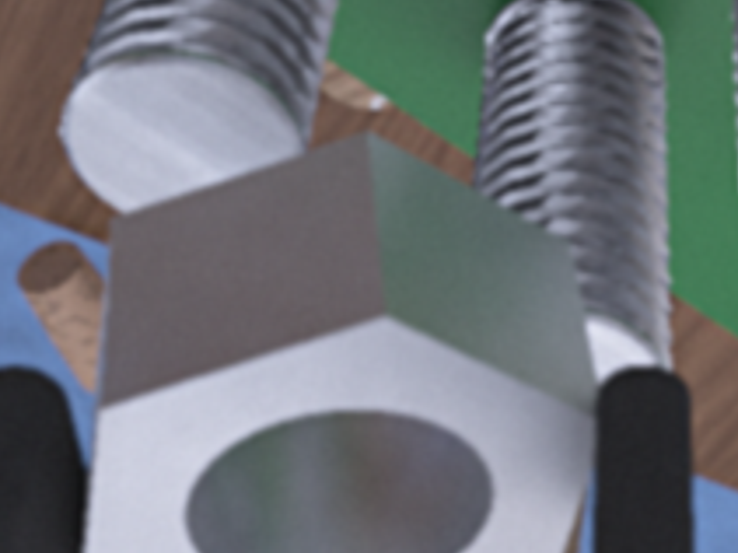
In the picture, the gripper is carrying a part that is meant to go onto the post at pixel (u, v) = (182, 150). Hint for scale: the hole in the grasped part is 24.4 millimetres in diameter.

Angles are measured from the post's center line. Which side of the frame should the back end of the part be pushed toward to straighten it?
Left

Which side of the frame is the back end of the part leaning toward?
Right

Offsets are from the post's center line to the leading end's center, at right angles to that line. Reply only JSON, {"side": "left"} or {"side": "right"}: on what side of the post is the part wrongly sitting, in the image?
{"side": "right"}

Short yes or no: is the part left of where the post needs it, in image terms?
No

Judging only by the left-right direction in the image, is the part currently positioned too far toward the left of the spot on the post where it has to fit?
No
